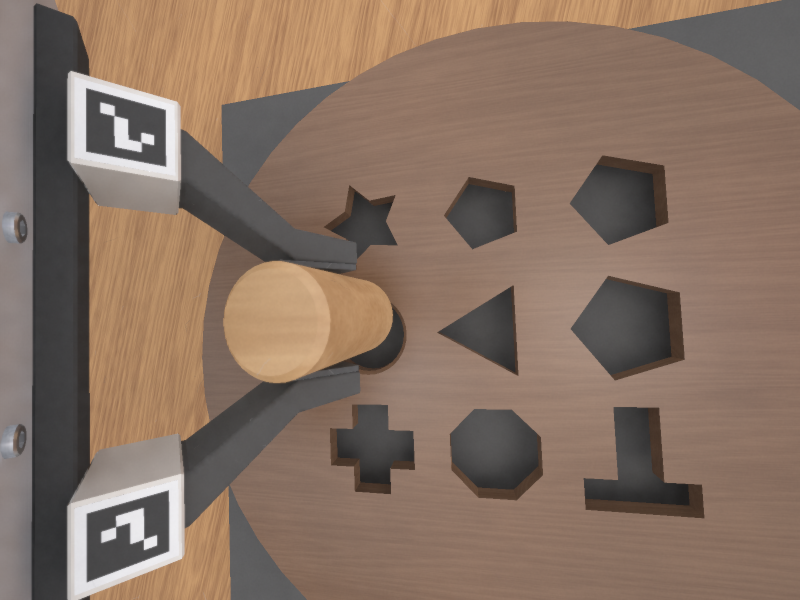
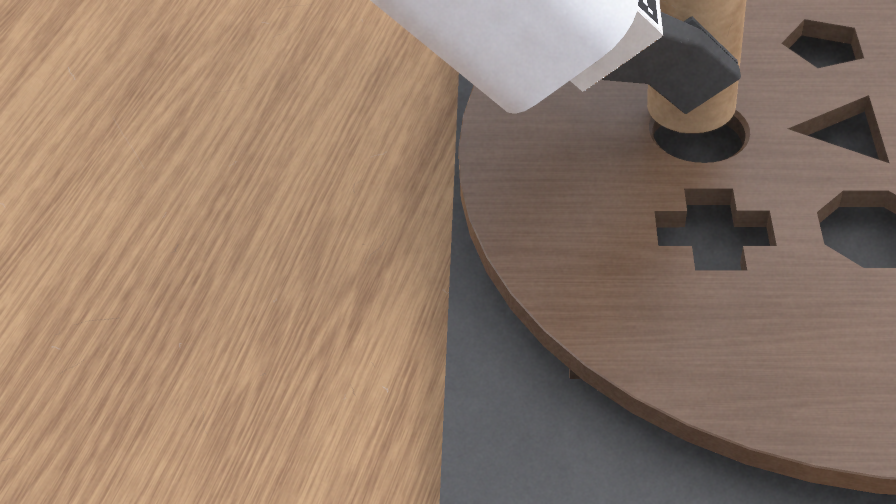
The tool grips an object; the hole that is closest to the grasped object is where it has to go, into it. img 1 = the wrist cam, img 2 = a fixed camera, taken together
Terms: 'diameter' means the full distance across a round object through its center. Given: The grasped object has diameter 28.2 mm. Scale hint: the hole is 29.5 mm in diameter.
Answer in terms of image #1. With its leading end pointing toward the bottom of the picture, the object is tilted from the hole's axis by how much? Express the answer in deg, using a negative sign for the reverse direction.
0

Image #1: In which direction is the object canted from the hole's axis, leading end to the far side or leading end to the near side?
Near side

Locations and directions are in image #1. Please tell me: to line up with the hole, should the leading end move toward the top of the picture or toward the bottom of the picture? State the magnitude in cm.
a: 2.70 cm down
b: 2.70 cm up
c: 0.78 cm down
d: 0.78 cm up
c

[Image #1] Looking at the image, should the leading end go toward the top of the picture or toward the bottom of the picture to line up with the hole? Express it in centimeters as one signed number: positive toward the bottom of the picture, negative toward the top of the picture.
0.78

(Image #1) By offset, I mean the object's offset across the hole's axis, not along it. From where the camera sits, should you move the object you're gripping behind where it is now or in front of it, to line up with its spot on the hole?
In front

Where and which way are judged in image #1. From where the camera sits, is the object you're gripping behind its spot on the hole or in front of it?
Behind
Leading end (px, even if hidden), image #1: (359, 315)
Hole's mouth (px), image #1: (367, 334)
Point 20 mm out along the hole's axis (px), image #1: (349, 338)
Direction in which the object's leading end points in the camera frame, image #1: [0.24, 0.02, 0.97]
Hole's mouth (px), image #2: (699, 129)
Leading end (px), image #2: (691, 109)
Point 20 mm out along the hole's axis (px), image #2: (706, 79)
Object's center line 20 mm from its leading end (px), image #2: (694, 59)
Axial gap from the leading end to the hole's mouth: 0.21 cm
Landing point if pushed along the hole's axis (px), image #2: (690, 113)
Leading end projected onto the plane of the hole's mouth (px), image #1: (361, 315)

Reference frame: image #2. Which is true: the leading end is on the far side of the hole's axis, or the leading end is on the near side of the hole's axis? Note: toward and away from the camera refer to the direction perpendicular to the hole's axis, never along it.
Far side

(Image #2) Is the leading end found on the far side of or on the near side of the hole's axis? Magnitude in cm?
0.71 cm to the far side
